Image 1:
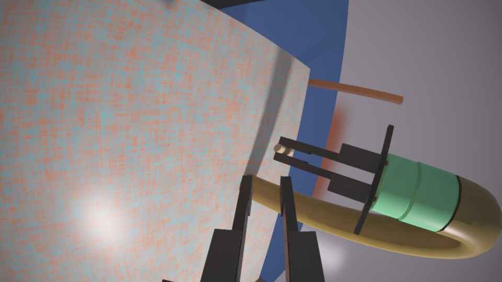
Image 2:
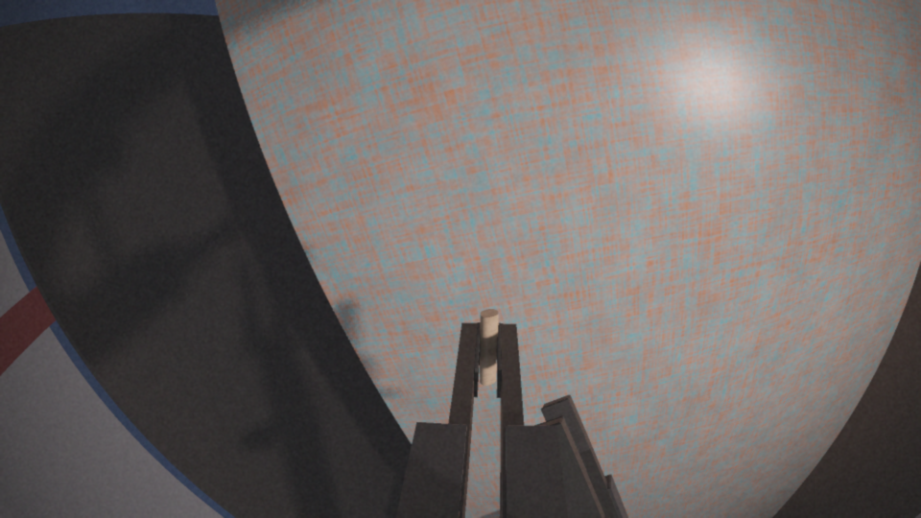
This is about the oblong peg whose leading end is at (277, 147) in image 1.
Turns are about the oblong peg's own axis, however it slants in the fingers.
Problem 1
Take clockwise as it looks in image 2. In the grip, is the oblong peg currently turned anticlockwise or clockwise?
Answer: Anticlockwise
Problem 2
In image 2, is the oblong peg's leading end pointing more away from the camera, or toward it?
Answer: Away
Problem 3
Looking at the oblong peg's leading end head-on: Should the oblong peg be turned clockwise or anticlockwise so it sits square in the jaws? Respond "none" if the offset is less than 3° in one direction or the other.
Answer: Anticlockwise
